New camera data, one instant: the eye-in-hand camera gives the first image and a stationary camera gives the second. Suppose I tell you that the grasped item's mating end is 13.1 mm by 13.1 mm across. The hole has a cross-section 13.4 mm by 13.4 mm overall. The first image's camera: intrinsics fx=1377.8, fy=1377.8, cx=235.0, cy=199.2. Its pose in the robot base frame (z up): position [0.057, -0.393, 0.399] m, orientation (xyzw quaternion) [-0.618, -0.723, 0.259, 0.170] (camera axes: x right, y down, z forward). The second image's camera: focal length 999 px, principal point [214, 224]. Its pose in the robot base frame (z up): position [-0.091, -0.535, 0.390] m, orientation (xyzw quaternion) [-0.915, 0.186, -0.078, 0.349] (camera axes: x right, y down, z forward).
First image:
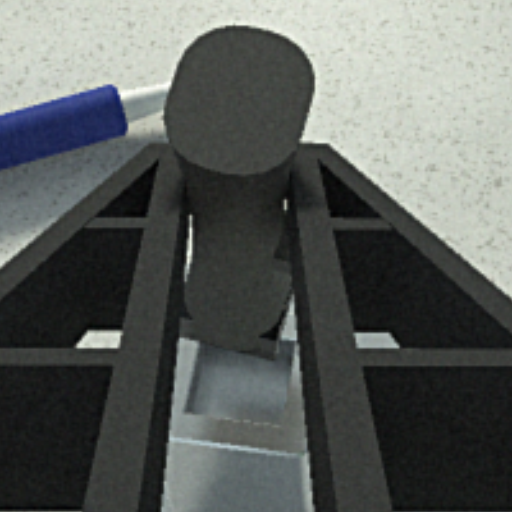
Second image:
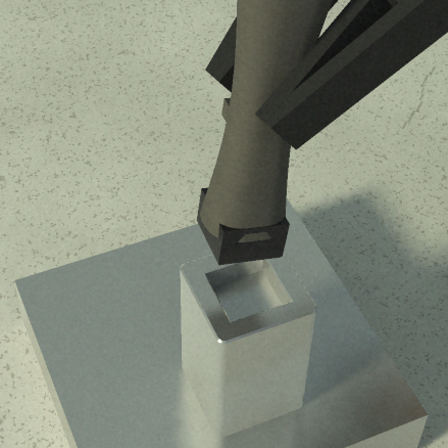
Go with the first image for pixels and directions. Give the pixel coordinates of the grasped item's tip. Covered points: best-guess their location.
[238, 305]
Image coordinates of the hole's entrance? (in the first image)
[240, 375]
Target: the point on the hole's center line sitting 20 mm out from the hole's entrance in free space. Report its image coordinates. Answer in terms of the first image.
[229, 300]
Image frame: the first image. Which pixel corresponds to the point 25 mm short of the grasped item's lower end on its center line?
[239, 227]
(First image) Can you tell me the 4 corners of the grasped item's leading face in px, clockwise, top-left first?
[206, 251], [296, 273], [273, 360], [180, 336]
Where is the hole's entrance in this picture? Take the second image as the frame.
[247, 286]
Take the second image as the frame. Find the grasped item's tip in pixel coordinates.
[238, 240]
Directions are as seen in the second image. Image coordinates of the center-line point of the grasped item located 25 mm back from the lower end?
[258, 132]
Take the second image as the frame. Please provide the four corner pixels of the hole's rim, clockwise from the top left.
[204, 272], [263, 253], [291, 300], [230, 321]
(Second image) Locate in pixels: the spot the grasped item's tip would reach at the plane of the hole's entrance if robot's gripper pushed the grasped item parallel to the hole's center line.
[236, 288]
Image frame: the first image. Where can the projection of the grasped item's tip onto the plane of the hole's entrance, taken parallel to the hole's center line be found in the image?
[246, 360]
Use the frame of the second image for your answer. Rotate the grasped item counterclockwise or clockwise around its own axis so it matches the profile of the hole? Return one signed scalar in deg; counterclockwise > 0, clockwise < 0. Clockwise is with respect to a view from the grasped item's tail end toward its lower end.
+5
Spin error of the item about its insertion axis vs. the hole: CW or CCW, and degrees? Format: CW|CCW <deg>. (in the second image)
CW 5
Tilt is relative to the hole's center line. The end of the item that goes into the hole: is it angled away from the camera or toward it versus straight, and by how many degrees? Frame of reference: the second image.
Toward the camera, 10°
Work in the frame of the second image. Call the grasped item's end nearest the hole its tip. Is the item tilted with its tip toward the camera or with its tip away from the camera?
It's tilted 10° with its tip toward the camera.
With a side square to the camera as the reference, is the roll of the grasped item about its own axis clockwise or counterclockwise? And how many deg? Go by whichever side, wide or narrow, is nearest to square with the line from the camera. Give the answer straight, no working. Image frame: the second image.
27° counterclockwise
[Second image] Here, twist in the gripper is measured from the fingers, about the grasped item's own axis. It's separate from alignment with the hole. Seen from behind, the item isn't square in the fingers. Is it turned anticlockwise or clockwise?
clockwise
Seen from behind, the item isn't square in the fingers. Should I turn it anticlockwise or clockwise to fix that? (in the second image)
anticlockwise
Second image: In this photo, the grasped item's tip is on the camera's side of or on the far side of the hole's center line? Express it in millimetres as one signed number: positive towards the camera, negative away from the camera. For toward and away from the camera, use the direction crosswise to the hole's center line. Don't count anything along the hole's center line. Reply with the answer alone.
+0.7
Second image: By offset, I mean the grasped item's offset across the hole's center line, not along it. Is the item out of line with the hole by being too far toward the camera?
Yes
